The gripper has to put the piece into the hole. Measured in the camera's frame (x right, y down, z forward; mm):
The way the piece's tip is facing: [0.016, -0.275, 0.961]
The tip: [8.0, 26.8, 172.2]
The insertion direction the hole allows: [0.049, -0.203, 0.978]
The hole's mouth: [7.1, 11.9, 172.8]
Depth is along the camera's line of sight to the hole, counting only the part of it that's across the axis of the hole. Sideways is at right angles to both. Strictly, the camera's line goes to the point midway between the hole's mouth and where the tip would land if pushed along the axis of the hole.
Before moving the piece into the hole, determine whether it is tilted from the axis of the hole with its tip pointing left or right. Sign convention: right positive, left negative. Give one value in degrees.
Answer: -2

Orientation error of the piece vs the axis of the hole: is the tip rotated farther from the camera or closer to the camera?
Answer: closer

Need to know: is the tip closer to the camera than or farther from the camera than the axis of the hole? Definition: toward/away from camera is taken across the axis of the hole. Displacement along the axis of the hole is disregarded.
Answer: farther

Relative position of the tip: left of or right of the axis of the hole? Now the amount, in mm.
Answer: 1 mm right
